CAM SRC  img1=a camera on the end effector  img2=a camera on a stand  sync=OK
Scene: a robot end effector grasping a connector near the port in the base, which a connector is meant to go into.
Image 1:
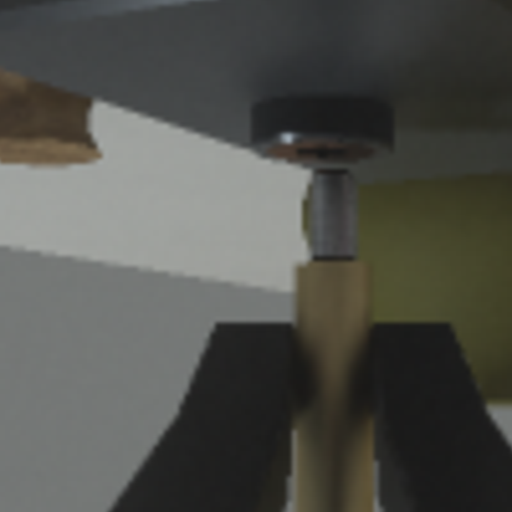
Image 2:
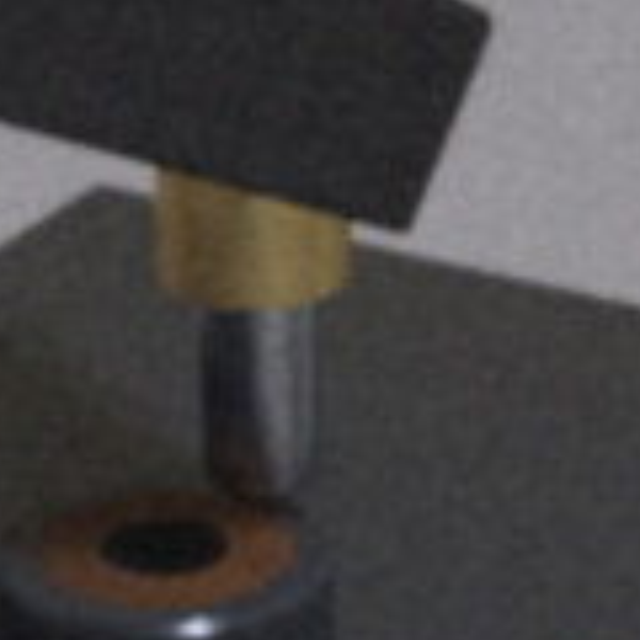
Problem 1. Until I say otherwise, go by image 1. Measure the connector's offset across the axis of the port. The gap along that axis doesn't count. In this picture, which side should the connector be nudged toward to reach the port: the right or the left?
It should be nudged toward the left.

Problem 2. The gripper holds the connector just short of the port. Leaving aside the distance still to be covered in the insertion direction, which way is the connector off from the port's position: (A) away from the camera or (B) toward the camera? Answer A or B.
A

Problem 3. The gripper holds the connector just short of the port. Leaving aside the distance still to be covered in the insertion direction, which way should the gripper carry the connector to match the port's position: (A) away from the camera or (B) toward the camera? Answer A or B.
B
